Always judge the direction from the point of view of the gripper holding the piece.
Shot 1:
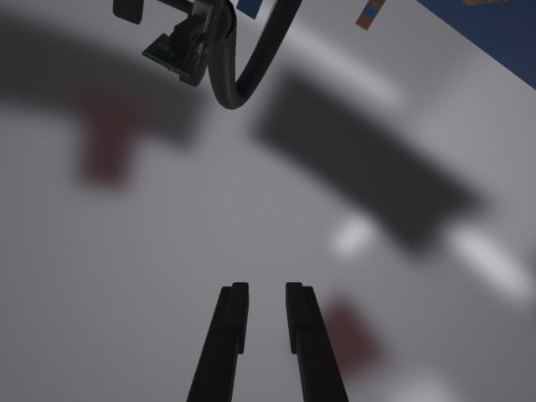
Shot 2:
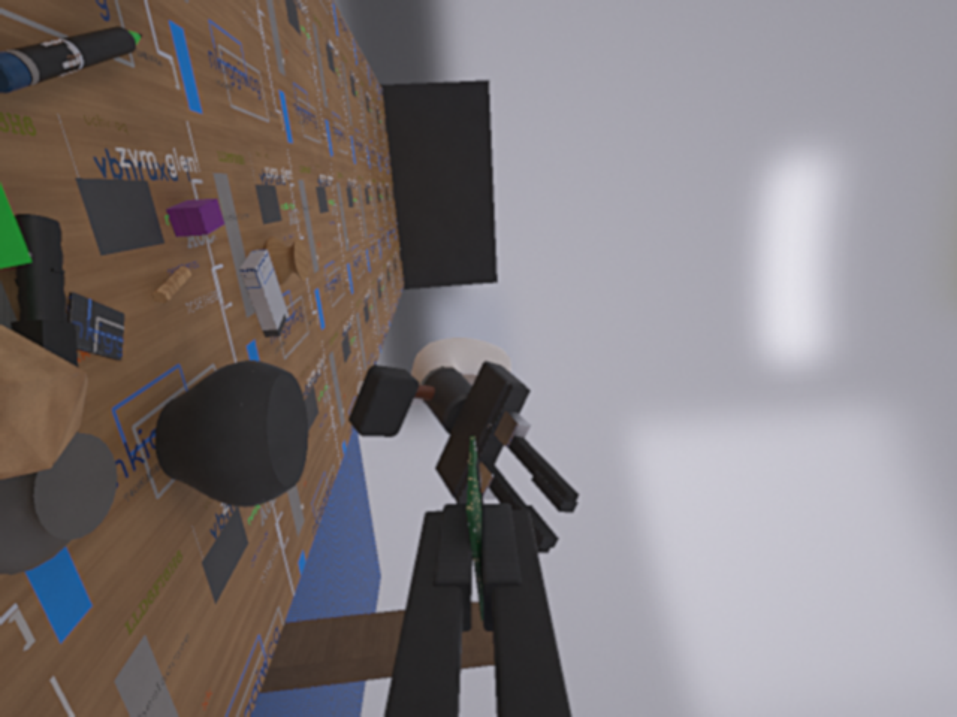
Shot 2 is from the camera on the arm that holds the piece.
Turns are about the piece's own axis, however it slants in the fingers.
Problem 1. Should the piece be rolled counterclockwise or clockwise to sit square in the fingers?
Clockwise
